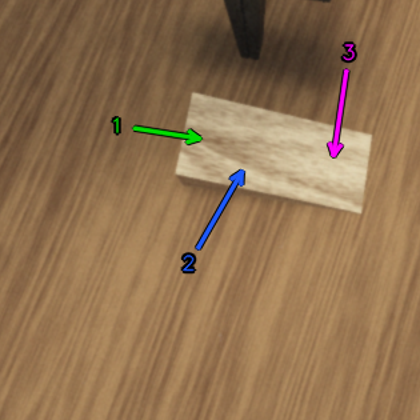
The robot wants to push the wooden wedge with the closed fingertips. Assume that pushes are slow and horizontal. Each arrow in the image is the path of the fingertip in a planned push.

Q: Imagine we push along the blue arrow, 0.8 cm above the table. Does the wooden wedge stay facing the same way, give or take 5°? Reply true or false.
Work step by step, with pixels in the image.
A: The push goes from (198, 247) to (241, 172).
In the image, it goes mostly up.
The center of mass is at (253, 152).
The push's line passes through the center of mass.
Pushing up, through the center of mass, slides it with almost no turn.
Answer: true
